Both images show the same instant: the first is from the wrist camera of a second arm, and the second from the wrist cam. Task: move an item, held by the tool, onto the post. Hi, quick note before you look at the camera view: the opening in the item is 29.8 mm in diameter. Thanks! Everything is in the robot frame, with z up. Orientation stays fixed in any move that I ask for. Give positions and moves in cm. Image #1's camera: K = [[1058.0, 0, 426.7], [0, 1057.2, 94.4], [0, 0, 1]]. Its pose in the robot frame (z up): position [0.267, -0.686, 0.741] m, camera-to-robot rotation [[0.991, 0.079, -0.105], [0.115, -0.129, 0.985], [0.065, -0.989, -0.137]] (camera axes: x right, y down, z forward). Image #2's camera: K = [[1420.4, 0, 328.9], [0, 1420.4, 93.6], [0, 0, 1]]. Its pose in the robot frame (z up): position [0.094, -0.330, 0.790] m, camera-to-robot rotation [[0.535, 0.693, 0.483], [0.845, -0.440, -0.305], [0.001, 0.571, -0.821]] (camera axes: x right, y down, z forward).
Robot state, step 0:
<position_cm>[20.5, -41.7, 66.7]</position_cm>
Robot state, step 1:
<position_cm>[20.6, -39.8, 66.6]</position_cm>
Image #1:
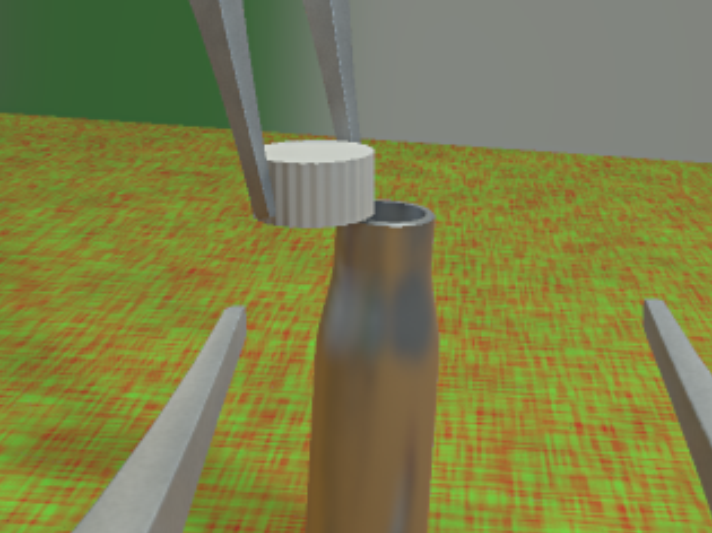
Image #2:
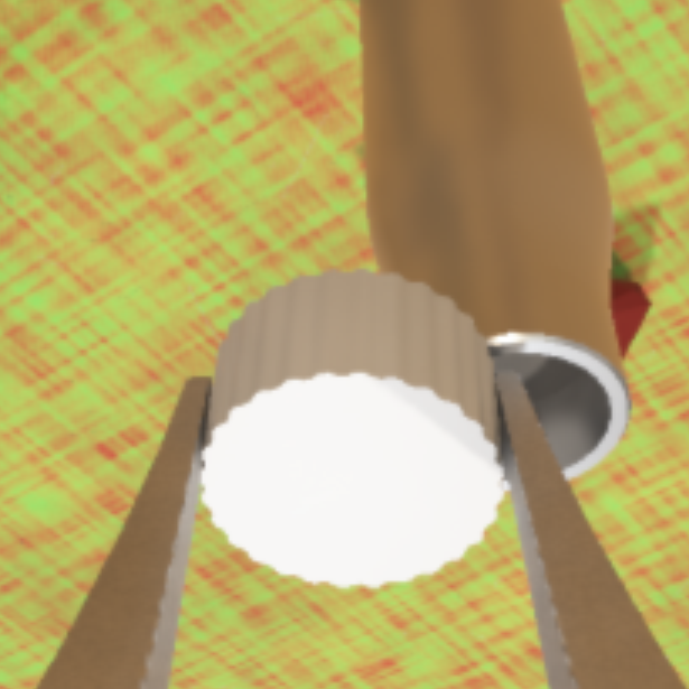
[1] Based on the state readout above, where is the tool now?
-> [20.6, -39.8, 66.6]

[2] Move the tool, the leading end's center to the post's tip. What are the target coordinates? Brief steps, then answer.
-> Now at [20.6, -39.8, 66.6]
Move by [1.9, 1.3, -0.1]
x: 20.6 + 1.9 = 22.5
y: -39.8 + 1.3 = -38.5
z: 66.6 - 0.1 = 66.5
Final answer: [22.5, -38.5, 66.5]
